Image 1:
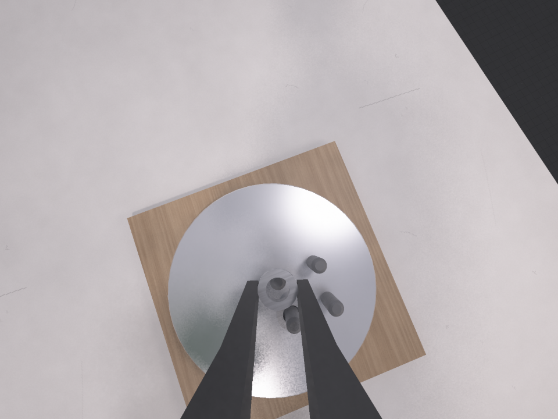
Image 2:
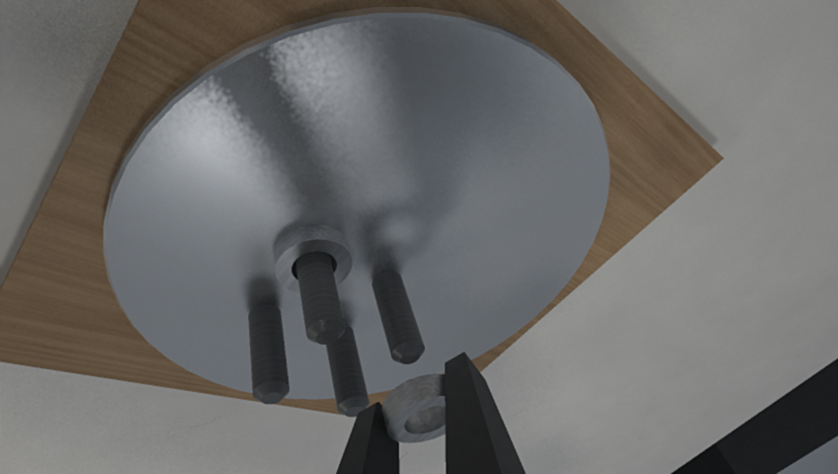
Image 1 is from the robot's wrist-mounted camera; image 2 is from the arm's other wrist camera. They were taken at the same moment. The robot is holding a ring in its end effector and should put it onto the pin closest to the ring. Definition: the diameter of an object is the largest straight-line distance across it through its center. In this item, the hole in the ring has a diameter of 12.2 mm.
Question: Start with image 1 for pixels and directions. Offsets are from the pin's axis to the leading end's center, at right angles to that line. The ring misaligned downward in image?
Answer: Yes

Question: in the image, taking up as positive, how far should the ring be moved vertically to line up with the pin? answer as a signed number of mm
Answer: +1 mm
